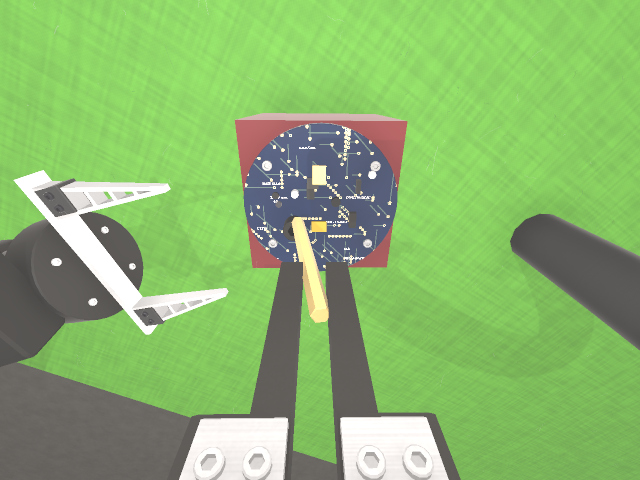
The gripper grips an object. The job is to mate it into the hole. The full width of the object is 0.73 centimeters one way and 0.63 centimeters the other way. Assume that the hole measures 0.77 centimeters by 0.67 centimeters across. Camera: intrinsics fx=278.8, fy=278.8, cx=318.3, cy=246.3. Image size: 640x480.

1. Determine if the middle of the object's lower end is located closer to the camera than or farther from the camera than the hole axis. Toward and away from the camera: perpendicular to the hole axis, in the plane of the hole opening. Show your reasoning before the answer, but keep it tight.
Leading end at (297, 221), hole at (293, 231)
Gap along the axis ≈ 8.9 mm
Pushed straight in, it lands at (298, 216)
Its miss has a component of 15.8 px closer to the camera
Scale that way ≈ 1.47 px/mm
Offset = 15.8 / 1.47 = 10.7 mm
So: closer

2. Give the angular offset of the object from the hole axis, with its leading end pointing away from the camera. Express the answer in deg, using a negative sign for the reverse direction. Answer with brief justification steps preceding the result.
Leading end at (297, 221)
50 mm back along its center line: (308, 264)
If it were straight, that would be at (291, 266)
The difference has a component of 3.1 px closer to the camera
At about 1.98 px/mm, that's 3.1 / 1.98 = 1.6 mm
Its rear end leans asin(1.6 / 50) = 2° that way, so its leading end points farther from the camera
So: 2

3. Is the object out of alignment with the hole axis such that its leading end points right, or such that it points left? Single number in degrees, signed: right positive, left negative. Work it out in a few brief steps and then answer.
Leading end at (297, 221)
50 mm back along its center line: (308, 264)
If it were straight, that would be at (291, 266)
The difference has a component of 16.4 px right
At about 2.32 px/mm, that's 16.4 / 2.32 = 7.1 mm
Its rear end leans asin(7.1 / 50) = 8° that way, so its leading end points left
So: -8

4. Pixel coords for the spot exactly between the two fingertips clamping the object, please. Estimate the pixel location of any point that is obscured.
(314, 269)

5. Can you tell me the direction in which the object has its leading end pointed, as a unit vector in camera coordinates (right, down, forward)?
[-0.16, -0.45, 0.88]

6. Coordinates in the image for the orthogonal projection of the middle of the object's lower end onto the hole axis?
(292, 237)
